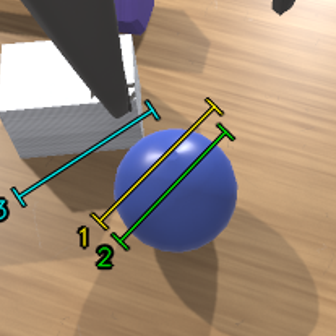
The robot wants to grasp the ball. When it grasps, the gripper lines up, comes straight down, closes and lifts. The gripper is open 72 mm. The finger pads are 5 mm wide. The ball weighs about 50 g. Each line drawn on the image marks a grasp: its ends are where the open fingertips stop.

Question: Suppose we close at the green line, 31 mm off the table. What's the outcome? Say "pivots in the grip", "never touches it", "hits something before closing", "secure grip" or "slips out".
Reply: secure grip
